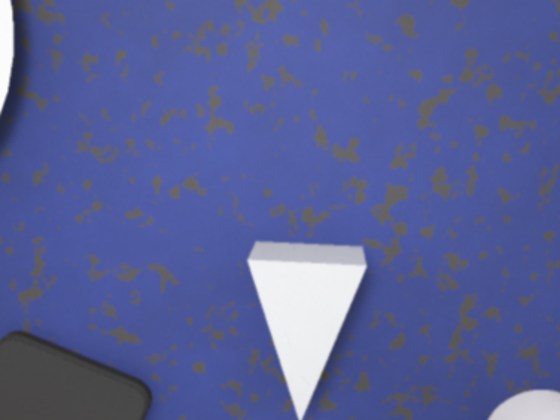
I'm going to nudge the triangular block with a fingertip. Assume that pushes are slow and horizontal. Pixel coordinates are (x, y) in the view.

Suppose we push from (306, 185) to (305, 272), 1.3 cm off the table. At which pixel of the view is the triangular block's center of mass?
(305, 307)

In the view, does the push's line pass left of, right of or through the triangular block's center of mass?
Through it

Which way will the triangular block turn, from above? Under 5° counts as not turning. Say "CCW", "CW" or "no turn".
no turn
